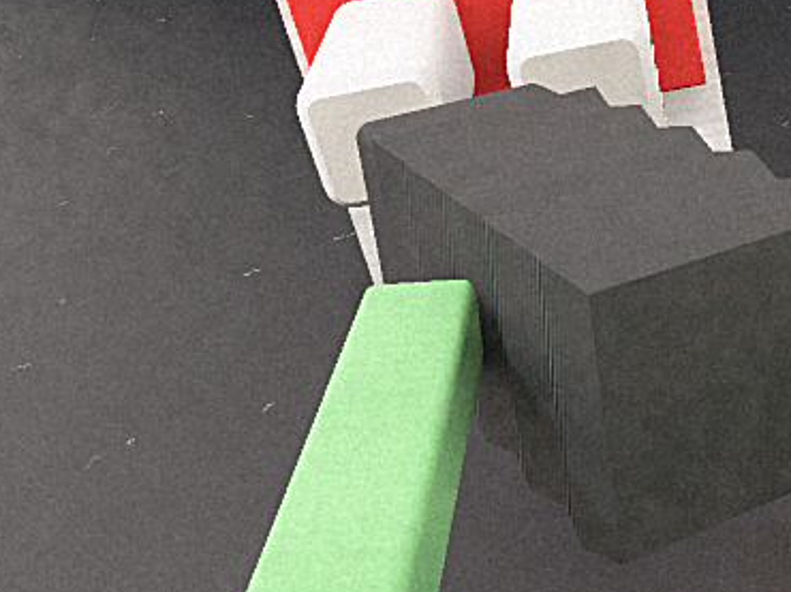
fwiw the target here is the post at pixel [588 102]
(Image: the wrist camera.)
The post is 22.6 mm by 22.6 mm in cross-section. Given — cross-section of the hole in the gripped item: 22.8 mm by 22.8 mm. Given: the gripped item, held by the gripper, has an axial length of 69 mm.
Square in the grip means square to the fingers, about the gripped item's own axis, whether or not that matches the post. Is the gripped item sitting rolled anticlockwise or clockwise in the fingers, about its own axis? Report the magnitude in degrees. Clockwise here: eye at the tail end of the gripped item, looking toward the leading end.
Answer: Anticlockwise, 2.3 degrees
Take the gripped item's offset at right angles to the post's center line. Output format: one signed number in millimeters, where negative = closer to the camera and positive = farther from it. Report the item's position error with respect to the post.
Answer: 4.0
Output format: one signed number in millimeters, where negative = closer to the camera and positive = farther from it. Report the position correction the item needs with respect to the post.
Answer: -4.0
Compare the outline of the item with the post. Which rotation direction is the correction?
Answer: Counterclockwise
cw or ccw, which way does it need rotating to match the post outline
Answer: ccw
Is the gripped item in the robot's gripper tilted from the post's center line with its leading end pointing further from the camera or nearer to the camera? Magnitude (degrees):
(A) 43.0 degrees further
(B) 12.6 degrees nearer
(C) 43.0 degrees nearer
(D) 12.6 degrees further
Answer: D
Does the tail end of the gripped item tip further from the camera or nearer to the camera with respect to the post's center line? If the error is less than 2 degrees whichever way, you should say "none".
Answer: Nearer
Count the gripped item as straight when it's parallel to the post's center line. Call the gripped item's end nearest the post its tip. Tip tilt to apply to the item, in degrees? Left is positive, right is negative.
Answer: -24.9°
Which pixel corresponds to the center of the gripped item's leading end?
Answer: (466, 196)
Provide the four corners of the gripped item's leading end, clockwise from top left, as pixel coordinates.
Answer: (352, 124), (542, 79), (566, 260), (388, 314)
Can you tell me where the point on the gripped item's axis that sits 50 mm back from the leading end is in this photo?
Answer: (640, 318)
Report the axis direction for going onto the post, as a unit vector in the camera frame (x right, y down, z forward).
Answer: [-0.05, -0.48, 0.88]
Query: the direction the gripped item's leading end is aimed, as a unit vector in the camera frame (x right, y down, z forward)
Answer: [-0.48, -0.27, 0.83]
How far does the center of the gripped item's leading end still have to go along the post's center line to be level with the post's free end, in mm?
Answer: 25.5 mm
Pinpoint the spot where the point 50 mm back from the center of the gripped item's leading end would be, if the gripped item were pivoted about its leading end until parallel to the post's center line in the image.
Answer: (435, 420)
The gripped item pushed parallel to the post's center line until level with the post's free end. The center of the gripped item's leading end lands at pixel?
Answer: (476, 120)
